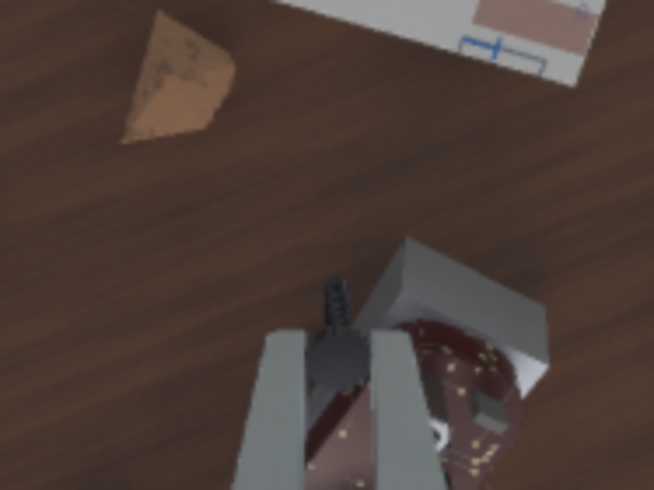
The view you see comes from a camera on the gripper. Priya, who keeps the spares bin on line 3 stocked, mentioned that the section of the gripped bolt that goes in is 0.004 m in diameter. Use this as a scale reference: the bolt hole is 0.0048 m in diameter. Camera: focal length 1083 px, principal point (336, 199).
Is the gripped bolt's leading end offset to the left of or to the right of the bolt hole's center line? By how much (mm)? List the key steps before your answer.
Tip at (336, 288), bolt hole at (427, 437)
Gap along the axis ≈ 5.9 mm
Pushed straight in, it lands at (336, 268)
Its miss has a component of 80.5 px to the left
Scale that way ≈ 5.84 px/mm
Offset = 80.5 / 5.84 = 13.8 mm
Answer: left, 13.8 mm
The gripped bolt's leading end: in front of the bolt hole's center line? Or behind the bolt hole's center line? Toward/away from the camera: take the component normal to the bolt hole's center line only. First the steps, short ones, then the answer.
Tip at (336, 288), bolt hole at (427, 437)
Gap along the axis ≈ 5.9 mm
Pushed straight in, it lands at (336, 268)
Its miss has a component of 173.1 px toward the viewer
Scale that way ≈ 4.75 px/mm
Offset = 173.1 / 4.75 = 36.4 mm
Answer: in front
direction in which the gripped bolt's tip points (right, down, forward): [-0.01, -0.42, 0.91]
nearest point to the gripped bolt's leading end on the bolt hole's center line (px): (429, 459)
